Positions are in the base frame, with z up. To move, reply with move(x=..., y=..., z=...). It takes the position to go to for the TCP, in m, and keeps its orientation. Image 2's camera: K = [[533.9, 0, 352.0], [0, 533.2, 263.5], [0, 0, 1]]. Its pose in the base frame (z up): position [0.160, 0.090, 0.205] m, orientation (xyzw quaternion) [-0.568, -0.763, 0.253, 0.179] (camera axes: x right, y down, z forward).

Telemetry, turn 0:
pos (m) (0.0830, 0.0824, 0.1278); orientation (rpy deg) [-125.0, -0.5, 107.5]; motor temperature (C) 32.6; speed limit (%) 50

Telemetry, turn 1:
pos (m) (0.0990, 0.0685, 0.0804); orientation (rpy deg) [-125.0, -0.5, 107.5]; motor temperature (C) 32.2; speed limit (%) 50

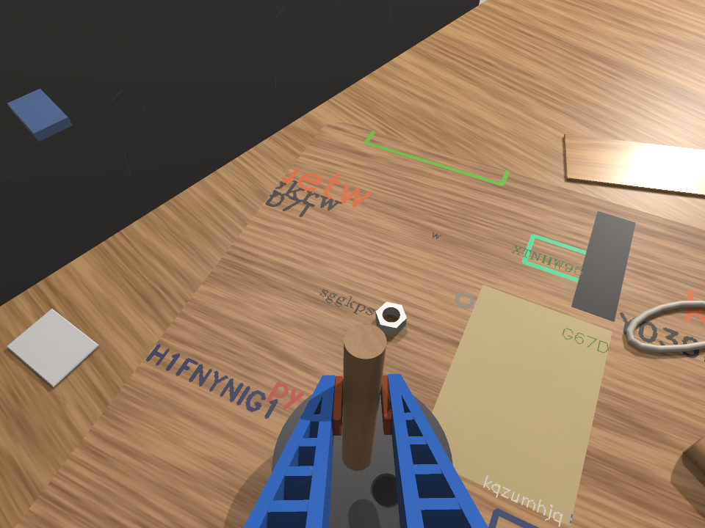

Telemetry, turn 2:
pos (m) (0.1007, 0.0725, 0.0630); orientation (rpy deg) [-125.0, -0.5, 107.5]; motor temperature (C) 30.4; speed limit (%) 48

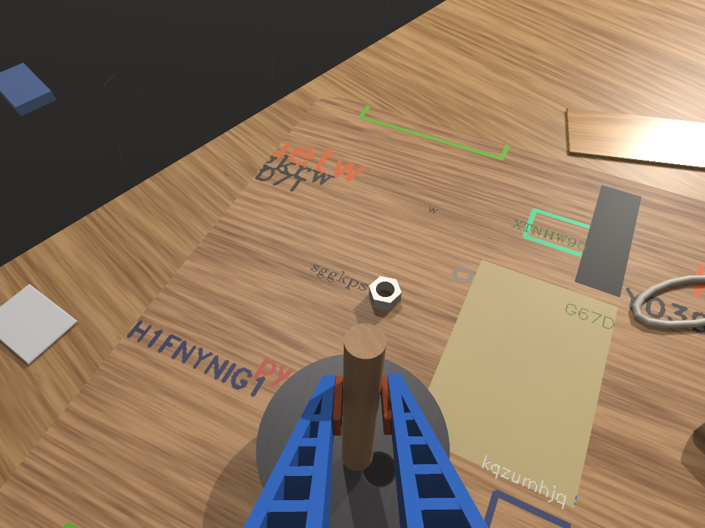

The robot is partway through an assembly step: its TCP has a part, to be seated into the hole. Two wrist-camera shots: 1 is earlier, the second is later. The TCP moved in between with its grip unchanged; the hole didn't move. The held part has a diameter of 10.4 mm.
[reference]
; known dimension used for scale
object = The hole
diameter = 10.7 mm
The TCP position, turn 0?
(0.0830, 0.0824, 0.1278)
